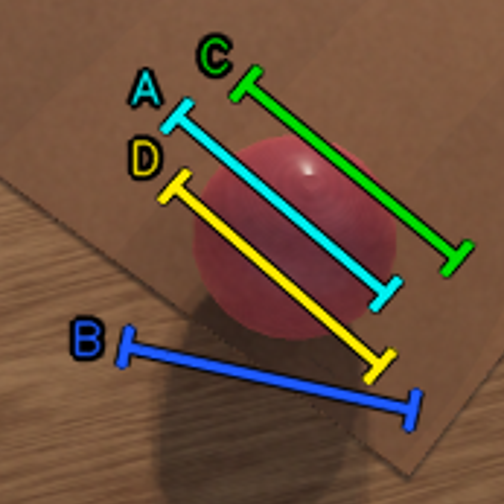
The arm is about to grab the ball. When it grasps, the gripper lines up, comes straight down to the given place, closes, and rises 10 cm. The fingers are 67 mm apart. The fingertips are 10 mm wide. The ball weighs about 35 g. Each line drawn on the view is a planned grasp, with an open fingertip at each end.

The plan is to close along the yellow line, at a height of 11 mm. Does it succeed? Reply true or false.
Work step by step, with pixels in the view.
Open fingertips: [174, 186] and [379, 365]
Way in: clear.
The fingers overlap it by 37 mm from their tips.
Width at the pads: 48 mm
Once gripped, the pads press on it head-on.
Weight: about 35 g
Center of mass: [293, 236], 4 mm horizontally from the middle of where it's gripped
The pads can hold that.
Answer: true
